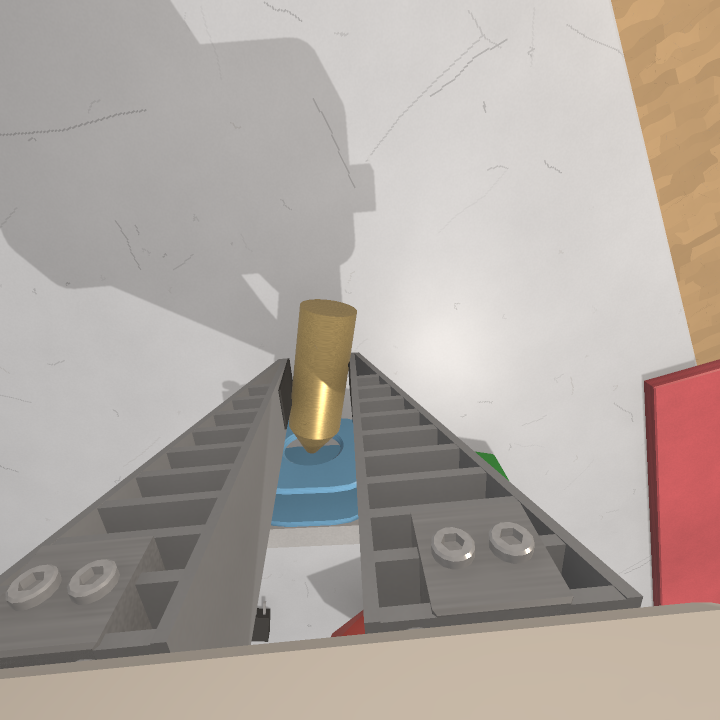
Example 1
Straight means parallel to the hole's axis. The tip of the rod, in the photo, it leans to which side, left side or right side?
left
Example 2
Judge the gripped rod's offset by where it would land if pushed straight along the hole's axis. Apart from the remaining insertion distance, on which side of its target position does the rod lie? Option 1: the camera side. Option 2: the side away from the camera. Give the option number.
1
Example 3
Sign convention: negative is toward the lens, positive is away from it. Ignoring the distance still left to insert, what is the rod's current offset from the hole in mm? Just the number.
-3.6
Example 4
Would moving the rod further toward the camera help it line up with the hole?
No
